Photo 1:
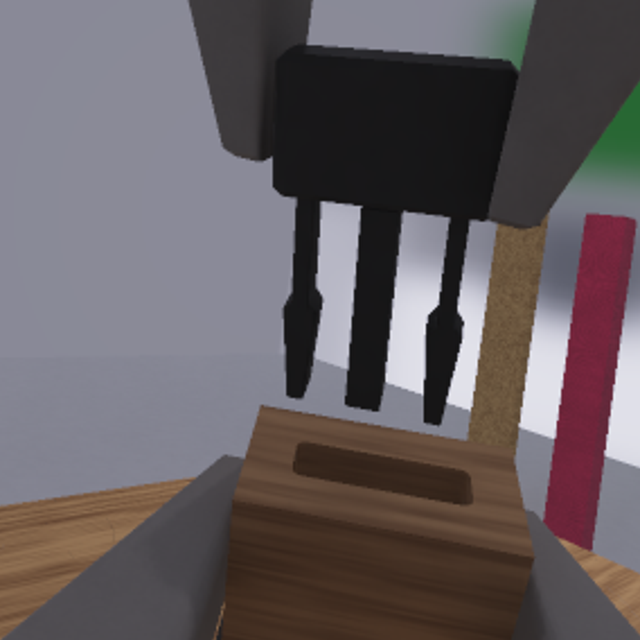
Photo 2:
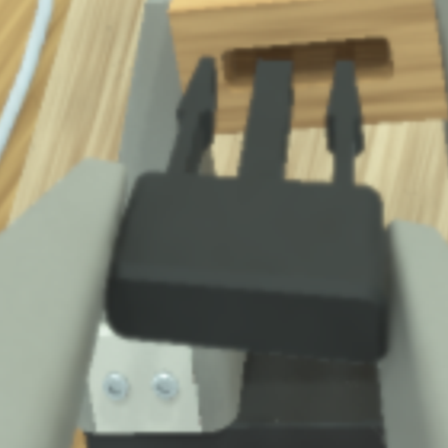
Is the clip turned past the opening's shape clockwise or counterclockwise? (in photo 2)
clockwise
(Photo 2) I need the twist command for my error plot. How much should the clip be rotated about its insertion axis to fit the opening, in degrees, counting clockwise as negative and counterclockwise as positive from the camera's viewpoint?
5.6°
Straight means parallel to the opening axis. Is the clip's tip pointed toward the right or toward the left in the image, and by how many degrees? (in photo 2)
Toward the right, 2.8°
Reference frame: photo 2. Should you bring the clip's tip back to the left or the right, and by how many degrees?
The left, 2.8°
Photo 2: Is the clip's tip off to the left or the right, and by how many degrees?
The right, 2.8°
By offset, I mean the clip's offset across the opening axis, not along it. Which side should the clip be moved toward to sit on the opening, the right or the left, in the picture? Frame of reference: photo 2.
right
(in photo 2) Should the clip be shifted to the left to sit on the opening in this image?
No
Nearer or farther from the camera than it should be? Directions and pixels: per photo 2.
nearer
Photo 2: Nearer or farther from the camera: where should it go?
farther
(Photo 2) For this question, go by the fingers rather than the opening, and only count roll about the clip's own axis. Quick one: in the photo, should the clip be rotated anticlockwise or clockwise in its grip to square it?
It should be rotated clockwise in its grip.
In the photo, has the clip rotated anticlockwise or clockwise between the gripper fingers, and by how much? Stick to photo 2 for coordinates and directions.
It has rotated 11.5° anticlockwise between the fingers.
